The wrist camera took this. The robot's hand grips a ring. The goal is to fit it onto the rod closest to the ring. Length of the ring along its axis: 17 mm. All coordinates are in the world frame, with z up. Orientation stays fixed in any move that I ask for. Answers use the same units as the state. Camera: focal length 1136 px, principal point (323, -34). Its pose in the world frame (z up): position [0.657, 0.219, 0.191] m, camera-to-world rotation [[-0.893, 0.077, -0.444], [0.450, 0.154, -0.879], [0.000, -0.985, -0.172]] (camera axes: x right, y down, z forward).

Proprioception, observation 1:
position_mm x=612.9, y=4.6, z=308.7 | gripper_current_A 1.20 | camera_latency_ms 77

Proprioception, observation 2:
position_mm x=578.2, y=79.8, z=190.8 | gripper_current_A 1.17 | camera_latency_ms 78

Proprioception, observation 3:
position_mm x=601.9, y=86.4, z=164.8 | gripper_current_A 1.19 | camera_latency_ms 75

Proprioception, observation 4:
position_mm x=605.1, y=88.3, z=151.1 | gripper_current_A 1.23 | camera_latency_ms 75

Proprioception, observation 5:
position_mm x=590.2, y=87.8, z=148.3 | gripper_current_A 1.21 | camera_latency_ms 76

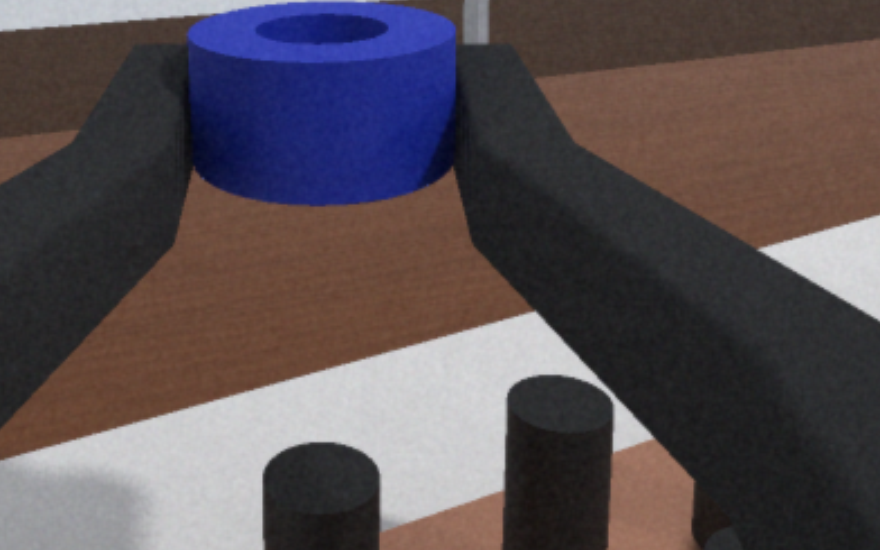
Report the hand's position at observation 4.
x=605.1, y=88.3, z=151.1
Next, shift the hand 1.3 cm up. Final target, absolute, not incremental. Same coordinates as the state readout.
x=590.2, y=87.8, z=161.3
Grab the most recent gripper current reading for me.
1.21 A
